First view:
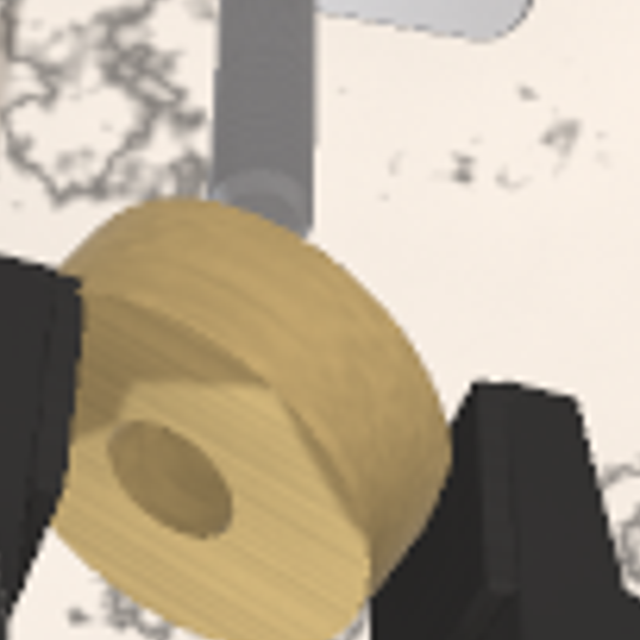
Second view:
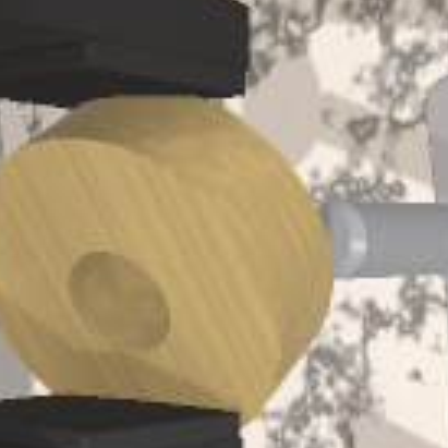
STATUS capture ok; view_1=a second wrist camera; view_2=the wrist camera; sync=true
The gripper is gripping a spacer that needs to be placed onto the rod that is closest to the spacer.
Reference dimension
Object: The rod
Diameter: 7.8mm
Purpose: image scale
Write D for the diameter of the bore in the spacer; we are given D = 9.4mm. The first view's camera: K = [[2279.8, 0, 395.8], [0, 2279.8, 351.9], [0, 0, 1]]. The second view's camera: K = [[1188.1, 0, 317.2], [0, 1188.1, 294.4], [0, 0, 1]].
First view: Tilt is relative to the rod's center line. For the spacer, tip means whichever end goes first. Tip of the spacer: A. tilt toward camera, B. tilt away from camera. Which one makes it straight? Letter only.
B
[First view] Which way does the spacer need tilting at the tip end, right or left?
Left
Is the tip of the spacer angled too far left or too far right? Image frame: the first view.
Too far right
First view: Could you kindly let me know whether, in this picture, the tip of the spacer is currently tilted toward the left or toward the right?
The tip is tilted toward the right.
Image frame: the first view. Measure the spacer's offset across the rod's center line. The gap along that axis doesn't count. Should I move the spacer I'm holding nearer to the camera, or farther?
I should move it farther.
